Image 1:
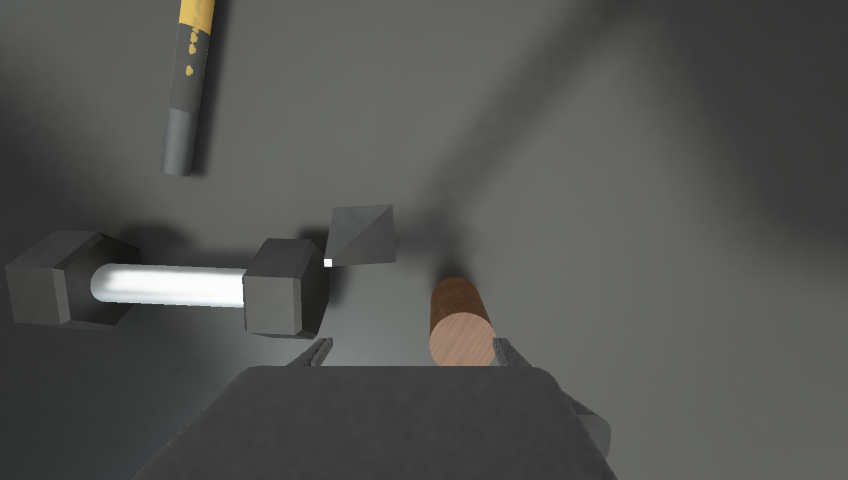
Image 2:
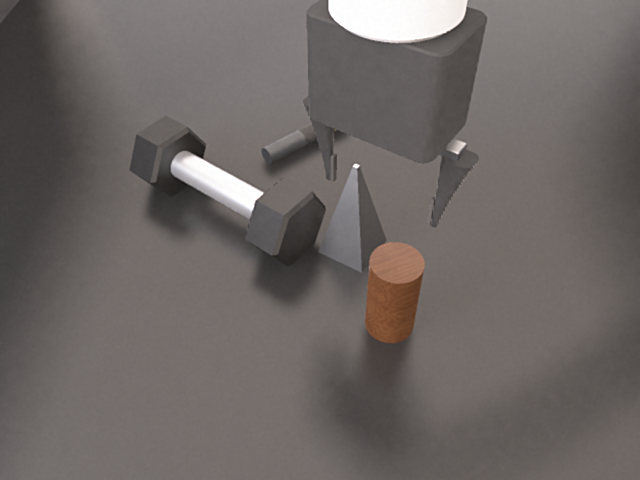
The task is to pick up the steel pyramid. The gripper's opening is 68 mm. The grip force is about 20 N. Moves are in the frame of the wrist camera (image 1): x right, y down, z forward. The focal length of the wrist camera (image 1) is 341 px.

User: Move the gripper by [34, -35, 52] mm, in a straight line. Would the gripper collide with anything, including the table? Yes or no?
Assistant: No

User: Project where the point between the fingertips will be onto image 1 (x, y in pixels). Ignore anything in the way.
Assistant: [473, 253]

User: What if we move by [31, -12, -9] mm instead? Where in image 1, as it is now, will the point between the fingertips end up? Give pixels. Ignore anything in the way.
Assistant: [489, 317]

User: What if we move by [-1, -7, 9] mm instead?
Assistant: [410, 319]
